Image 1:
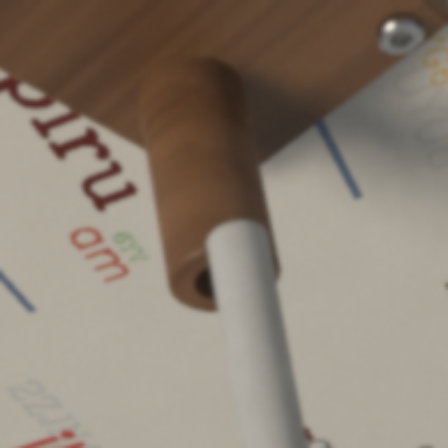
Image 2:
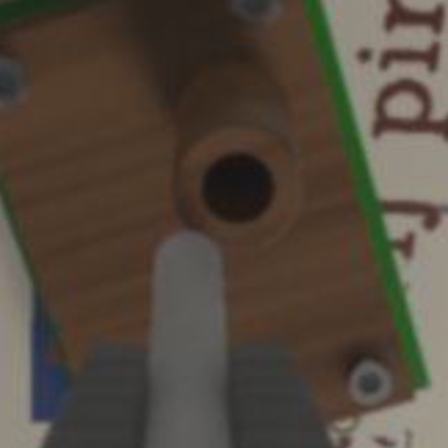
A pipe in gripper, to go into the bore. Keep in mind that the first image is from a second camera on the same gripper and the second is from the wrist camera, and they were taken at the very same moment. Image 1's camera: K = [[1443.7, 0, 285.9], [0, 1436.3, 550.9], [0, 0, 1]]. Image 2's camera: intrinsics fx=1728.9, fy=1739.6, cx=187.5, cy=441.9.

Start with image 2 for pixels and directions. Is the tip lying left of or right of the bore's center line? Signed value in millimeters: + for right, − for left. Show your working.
Tip at (188, 263), bore at (238, 188)
Gap along the axis ≈ 1.3 mm
Pushed straight in, it lands at (188, 259)
Its miss has a component of 50.5 px left
Scale that way ≈ 8.76 px/mm
Offset = 50.5 / 8.76 = 5.8 mm
Final answer: -5.8
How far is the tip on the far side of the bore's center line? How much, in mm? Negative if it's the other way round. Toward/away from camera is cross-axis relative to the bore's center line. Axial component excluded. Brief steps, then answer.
Image 2: tip at (188, 263), bore at (238, 188)
Image 1: tip at (237, 240), bore at (225, 280)
Let g be the gap along the axis, d the offset away from image 2's camera, and s the offset to the right in image 2
s ≈ -5.8 mm
In image 2 it looks 8.0 mm out along the axis: 0.28 g + 0.96 d + 0.05 s = 8.0
In image 1 it looks -4.6 mm out along the axis: 0.81 g - 0.54 d + 0.21 s = -4.6
Solving: g = 1.3 mm, d = 8.2 mm
Final answer: 8.2
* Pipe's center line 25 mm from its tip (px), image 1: (268, 412)
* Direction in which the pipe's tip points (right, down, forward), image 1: [-0.16, -0.90, 0.41]
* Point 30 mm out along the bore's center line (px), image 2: (242, 275)
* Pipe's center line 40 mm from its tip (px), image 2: (188, 399)
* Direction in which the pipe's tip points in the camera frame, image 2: [0.00, -0.41, 0.91]
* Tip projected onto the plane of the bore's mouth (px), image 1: (235, 231)
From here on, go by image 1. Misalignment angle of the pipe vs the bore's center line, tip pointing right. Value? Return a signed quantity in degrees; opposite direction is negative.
1
